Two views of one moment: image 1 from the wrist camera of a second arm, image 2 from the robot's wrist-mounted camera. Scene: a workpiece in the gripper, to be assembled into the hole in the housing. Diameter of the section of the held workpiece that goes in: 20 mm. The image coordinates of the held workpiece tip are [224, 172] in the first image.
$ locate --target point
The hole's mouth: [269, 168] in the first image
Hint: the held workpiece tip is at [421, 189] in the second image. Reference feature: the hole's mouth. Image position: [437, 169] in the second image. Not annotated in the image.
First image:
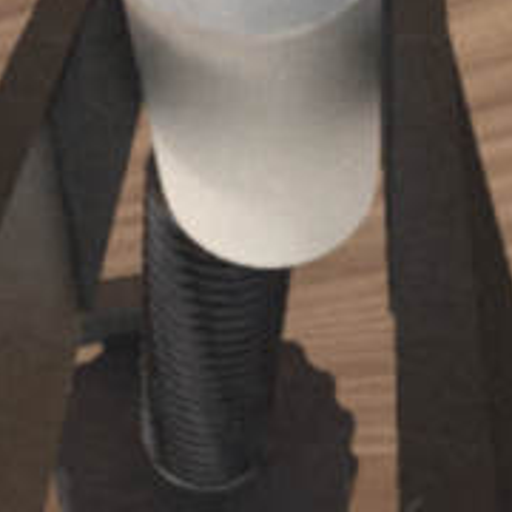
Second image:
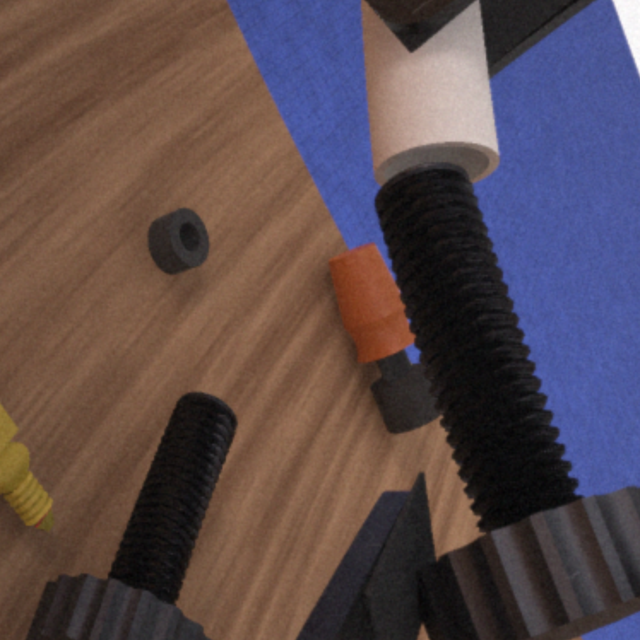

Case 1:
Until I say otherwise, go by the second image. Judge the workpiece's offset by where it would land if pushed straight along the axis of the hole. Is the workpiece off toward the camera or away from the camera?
toward the camera
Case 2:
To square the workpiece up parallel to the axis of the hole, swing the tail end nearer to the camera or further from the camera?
Further
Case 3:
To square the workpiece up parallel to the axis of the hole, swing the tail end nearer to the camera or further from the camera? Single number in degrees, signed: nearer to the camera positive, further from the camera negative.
-9
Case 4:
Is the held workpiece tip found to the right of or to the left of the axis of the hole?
Left
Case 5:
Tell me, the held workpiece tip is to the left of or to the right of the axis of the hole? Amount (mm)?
Left, 3.6 mm
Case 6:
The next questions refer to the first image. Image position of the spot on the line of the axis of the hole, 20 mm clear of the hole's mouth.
[276, 236]
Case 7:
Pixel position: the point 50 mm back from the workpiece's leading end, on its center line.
[209, 374]
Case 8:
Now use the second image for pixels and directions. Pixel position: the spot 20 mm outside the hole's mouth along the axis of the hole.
[449, 263]
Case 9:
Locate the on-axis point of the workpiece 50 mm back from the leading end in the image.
[499, 427]
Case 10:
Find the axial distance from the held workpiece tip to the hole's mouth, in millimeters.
5.8 mm
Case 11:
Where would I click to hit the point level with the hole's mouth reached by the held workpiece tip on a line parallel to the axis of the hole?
[418, 161]
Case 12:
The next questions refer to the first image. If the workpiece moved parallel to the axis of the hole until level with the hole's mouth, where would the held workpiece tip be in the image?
[221, 150]
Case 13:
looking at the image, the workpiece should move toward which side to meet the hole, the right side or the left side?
the right side
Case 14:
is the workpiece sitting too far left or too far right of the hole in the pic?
too far left
